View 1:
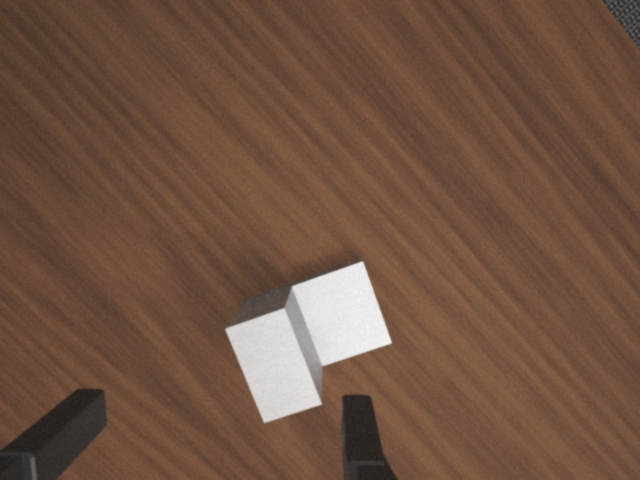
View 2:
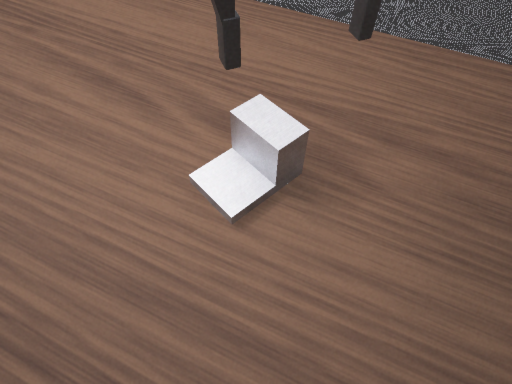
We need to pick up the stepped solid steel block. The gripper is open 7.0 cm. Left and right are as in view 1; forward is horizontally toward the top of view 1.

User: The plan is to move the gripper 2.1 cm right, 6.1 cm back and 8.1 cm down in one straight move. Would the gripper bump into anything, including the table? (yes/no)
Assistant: no
